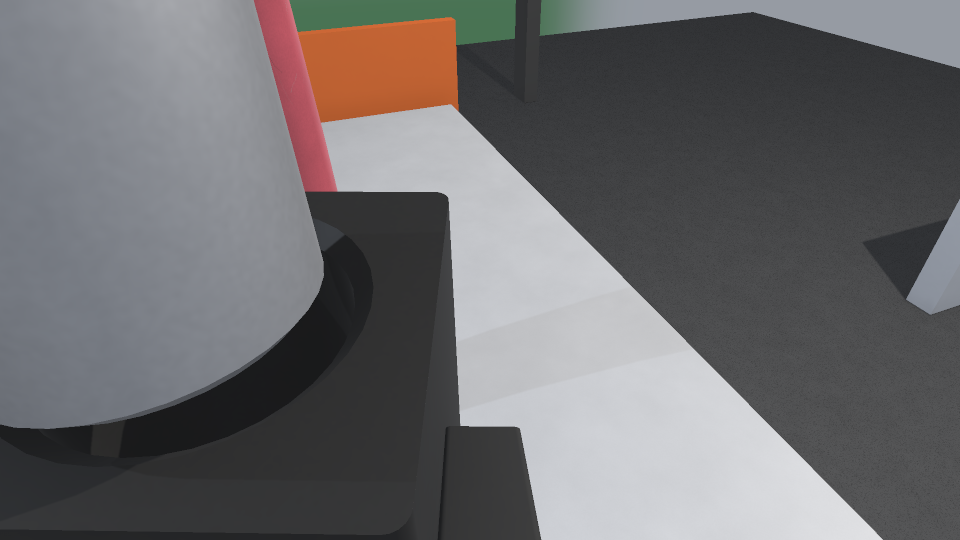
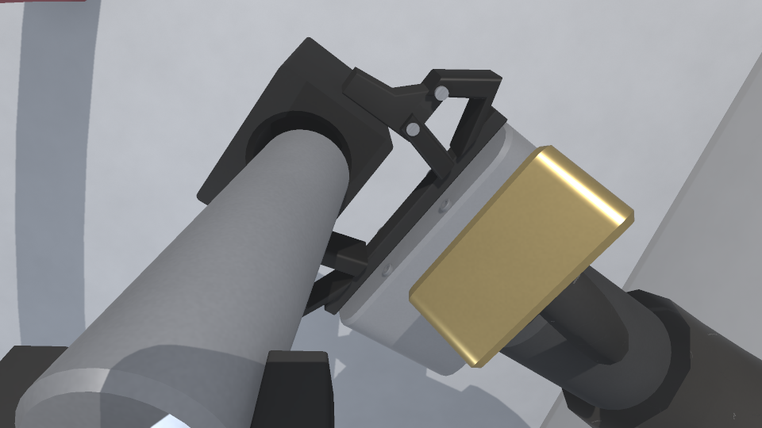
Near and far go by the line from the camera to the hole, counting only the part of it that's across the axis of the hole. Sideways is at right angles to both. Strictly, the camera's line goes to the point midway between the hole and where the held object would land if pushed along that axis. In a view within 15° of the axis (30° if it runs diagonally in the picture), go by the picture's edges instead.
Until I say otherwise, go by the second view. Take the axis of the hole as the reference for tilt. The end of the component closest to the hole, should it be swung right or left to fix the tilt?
It should be swung left.
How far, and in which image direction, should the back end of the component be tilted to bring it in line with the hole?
7.1° to the right
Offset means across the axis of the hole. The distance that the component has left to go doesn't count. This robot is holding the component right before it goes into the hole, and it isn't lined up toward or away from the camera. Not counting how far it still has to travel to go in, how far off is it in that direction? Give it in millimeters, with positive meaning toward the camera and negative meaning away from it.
-2 mm
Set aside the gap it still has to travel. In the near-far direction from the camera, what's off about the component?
It's too far from the camera.
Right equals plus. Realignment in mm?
-3 mm
